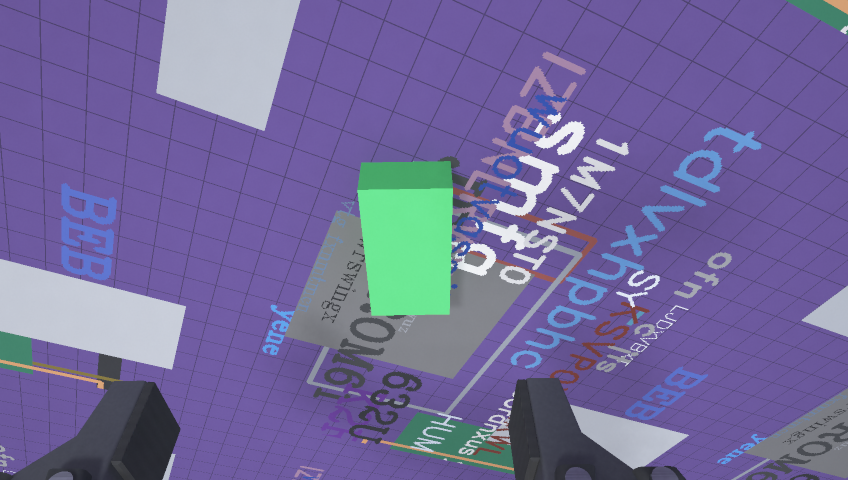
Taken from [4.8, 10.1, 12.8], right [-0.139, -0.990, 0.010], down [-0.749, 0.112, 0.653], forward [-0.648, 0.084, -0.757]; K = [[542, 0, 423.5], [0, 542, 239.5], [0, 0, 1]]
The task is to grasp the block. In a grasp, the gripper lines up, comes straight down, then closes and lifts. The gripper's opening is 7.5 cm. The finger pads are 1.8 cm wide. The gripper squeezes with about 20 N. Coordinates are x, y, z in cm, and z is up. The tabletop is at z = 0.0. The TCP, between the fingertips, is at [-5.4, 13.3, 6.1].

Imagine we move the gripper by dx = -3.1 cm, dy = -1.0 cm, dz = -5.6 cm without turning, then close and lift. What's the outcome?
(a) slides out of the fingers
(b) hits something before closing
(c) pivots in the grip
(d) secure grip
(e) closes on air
d

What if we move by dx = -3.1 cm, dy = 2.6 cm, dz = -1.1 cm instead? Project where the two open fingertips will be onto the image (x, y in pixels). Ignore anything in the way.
[143, 439] and [415, 436]

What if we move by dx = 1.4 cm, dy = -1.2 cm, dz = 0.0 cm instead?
[197, 362] and [571, 359]
